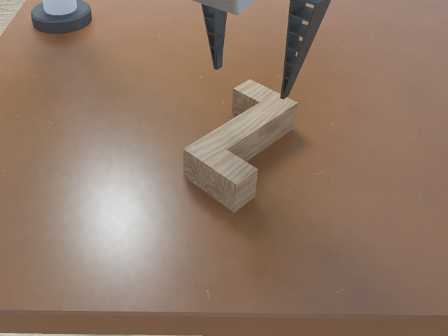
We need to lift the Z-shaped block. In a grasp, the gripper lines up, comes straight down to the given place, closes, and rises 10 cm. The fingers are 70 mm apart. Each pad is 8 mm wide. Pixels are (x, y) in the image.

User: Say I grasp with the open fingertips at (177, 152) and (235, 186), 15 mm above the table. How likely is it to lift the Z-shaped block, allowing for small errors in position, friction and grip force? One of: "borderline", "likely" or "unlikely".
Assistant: unlikely
